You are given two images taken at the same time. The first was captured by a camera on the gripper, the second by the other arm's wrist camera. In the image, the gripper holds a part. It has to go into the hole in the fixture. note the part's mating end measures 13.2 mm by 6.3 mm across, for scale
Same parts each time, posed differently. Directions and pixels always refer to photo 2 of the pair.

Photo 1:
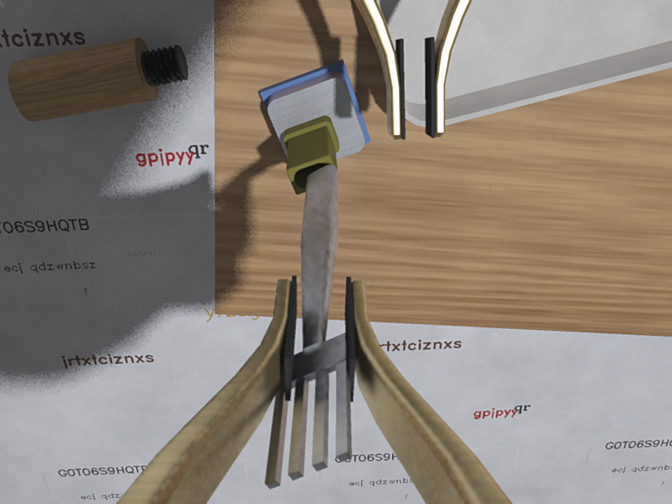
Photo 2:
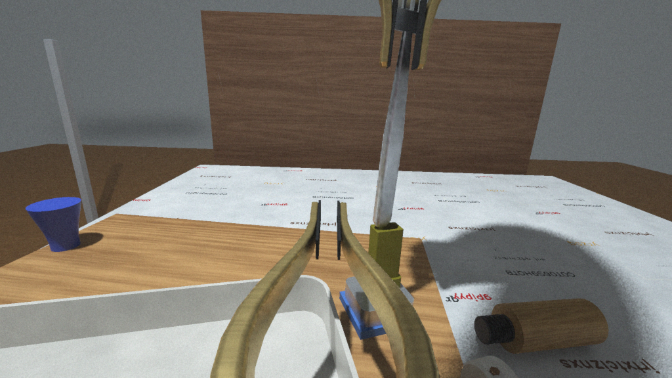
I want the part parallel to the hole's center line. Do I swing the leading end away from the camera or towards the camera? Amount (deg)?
0 degrees
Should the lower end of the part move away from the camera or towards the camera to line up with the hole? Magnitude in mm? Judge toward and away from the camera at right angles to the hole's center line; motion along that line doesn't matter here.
2.7 mm away
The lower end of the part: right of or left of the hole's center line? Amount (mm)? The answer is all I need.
3.7 mm left
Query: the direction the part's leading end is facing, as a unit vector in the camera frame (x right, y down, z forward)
[-0.08, 0.95, 0.31]

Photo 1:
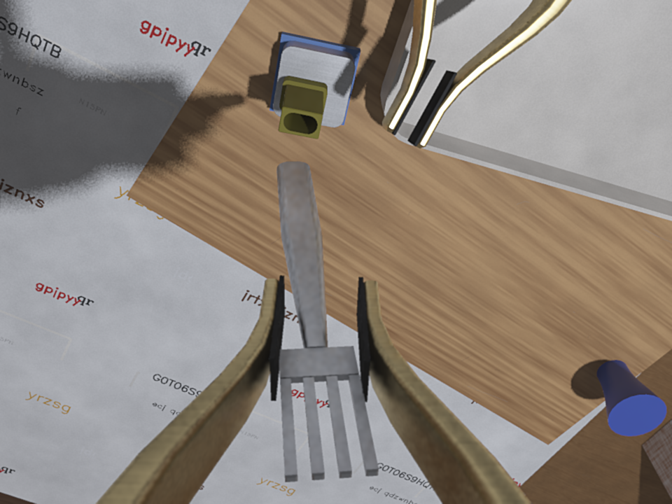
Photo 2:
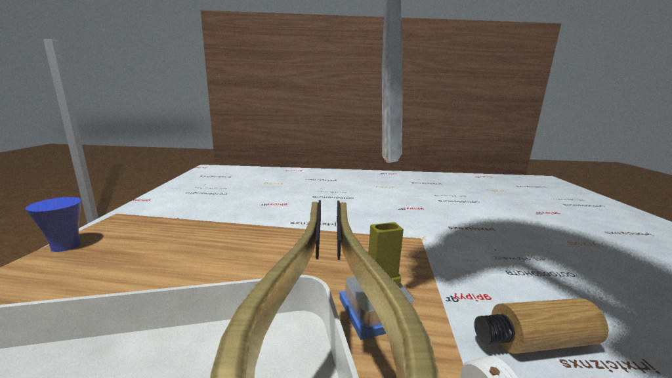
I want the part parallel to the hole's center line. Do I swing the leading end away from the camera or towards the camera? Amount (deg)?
3 degrees towards
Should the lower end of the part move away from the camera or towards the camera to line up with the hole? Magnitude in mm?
2.7 mm towards
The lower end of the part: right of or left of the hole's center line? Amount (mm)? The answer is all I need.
0.4 mm left
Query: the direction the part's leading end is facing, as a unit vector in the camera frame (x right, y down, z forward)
[0.06, 0.94, 0.34]

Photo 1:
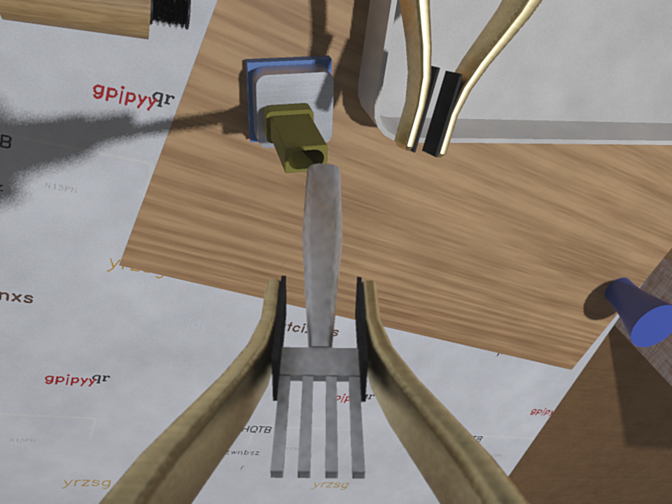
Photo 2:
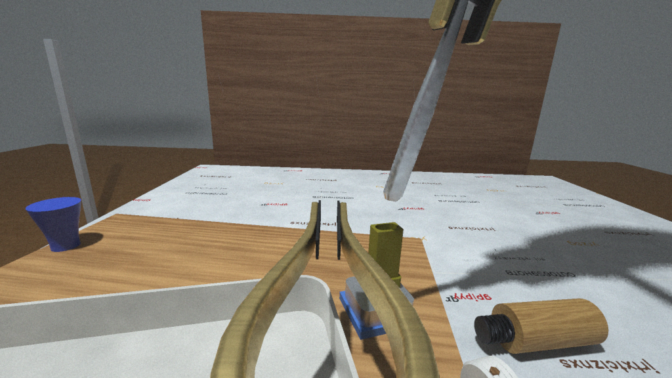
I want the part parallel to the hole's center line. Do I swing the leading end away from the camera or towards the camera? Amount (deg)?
4 degrees away
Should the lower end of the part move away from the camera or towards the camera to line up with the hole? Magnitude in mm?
6.4 mm away
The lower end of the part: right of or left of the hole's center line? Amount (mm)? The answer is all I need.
0.9 mm right
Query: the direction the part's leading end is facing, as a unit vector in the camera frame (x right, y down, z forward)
[-0.28, 0.92, 0.27]
